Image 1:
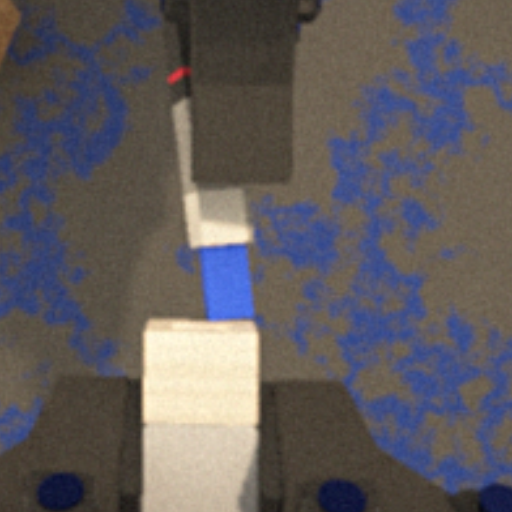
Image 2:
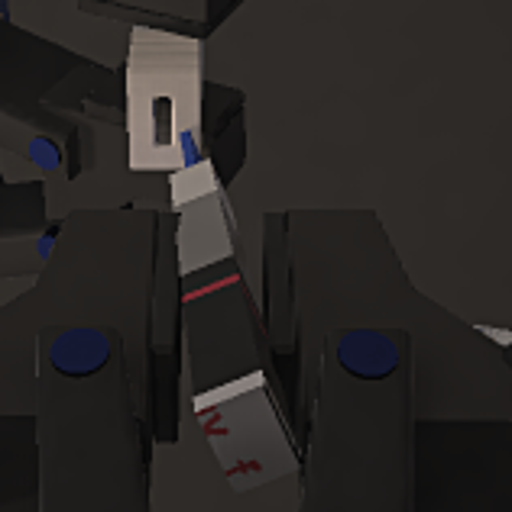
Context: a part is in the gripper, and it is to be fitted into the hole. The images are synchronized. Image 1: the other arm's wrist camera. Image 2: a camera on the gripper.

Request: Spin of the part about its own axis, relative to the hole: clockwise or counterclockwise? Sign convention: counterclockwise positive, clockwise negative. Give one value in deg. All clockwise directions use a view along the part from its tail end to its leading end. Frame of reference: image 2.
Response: 21
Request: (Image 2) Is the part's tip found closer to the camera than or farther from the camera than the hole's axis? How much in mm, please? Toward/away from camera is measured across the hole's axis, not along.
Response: 3.2 mm farther
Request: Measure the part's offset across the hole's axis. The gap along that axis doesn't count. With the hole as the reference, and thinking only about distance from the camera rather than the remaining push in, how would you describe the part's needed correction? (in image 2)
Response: Closer to the camera
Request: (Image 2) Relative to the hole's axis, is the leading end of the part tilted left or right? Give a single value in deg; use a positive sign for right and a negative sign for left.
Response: -6
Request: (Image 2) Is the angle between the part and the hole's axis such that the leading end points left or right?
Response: Left
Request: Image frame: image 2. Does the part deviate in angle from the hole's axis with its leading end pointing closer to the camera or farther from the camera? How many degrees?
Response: 7° farther
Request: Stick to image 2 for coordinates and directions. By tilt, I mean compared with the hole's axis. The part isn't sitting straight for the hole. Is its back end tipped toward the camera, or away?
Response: Toward
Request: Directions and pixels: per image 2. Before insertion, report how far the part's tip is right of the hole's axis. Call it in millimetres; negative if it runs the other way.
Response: 3.4
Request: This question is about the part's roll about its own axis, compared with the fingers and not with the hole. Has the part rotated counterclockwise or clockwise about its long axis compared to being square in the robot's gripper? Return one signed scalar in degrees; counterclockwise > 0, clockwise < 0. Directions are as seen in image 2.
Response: 21
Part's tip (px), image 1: [230, 318]
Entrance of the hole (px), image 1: [200, 326]
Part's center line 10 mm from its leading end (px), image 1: [220, 232]
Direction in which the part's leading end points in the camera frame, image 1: [0.09, 0.97, -0.22]
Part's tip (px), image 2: [193, 150]
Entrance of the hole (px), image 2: [163, 122]
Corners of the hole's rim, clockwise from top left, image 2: [155, 98], [171, 98], [172, 146], [156, 146]
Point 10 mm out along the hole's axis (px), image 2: [159, 178]
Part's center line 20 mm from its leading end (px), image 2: [214, 257]
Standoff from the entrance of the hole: 0.4 mm
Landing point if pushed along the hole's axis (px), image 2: [193, 148]
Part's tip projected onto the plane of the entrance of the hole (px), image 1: [230, 322]
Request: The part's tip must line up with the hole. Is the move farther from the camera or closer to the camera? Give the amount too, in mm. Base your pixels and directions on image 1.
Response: 3.2 mm closer
